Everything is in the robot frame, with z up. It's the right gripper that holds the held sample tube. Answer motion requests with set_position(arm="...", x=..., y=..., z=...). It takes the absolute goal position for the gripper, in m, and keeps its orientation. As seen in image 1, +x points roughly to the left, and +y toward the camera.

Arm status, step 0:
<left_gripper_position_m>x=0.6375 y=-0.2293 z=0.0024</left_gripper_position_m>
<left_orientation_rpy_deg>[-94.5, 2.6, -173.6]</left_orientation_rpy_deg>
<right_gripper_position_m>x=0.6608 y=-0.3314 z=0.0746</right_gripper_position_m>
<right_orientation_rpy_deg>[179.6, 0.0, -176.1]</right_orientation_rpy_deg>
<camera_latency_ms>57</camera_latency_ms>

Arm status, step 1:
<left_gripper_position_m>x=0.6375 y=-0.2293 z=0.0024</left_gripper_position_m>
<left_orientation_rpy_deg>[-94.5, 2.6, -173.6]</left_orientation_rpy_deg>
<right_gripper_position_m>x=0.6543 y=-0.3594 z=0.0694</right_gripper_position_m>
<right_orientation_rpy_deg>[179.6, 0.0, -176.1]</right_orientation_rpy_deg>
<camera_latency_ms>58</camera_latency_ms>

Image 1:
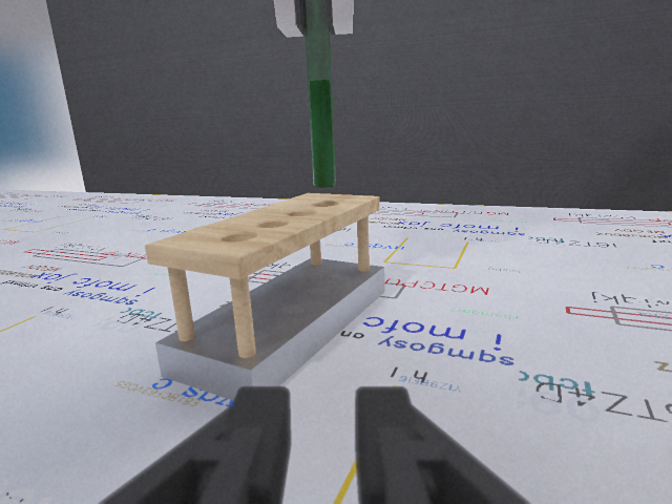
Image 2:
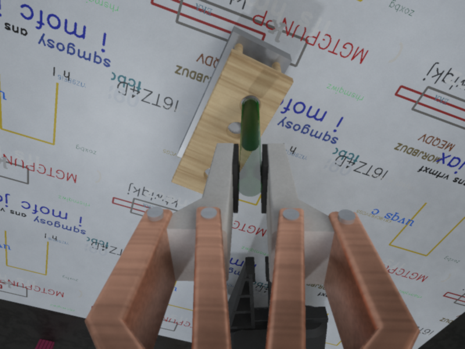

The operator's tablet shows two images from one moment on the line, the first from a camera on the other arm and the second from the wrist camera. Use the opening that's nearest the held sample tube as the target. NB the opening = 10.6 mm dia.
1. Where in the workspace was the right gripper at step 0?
x=0.6608 y=-0.3314 z=0.0746
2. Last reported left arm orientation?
[-94.5, 2.6, -173.6]
